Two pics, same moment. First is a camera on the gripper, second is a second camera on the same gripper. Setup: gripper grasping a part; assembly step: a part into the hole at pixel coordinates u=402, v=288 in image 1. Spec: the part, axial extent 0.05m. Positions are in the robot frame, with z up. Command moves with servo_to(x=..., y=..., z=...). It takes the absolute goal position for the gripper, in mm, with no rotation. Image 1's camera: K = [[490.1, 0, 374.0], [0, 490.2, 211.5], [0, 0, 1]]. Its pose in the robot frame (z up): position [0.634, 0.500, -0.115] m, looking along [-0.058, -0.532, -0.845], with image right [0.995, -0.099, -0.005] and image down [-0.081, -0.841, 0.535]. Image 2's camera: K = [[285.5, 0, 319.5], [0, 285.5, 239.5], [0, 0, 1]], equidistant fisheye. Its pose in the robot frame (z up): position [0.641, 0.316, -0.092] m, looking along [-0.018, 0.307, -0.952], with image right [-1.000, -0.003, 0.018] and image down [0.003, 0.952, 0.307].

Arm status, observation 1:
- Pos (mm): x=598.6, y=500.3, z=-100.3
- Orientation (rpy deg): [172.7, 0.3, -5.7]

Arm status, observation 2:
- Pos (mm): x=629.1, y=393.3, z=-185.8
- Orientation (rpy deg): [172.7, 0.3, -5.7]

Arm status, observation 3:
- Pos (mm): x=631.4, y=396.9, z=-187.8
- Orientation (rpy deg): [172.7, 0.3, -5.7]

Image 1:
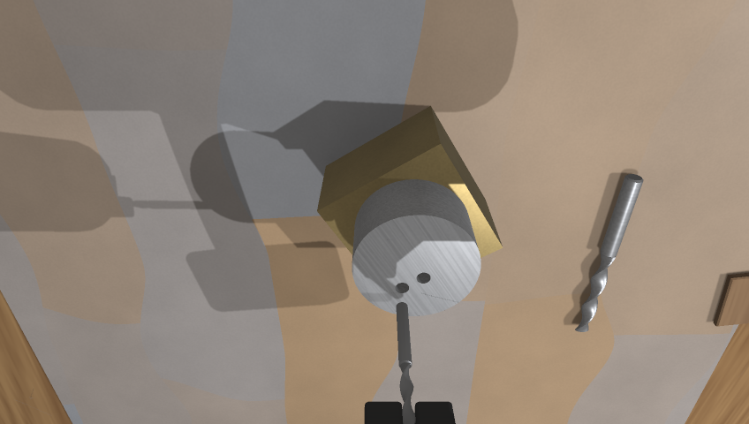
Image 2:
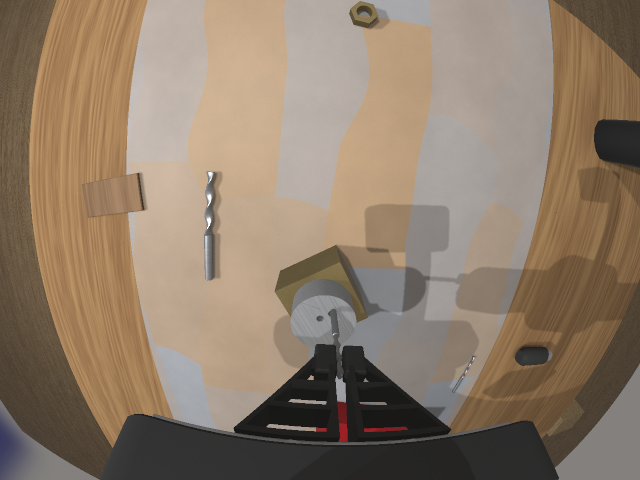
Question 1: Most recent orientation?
[172.7, 0.3, -5.7]

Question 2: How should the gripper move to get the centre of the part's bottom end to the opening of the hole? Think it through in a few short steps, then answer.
Now at x=631.4, y=396.9, z=-187.8
Move by x=0.5, y=3.8, z=-3.4
x: 631.4 + 0.5 = 631.9
y: 396.9 + 3.8 = 400.7
z: -187.8 - 3.4 = -191.2
Answer: servo_to(x=631.9, y=400.7, z=-191.2)

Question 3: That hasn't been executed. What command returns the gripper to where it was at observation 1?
servo_to(x=598.6, y=500.3, z=-100.3)

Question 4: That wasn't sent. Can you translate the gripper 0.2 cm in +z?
servo_to(x=631.4, y=396.9, z=-185.8)
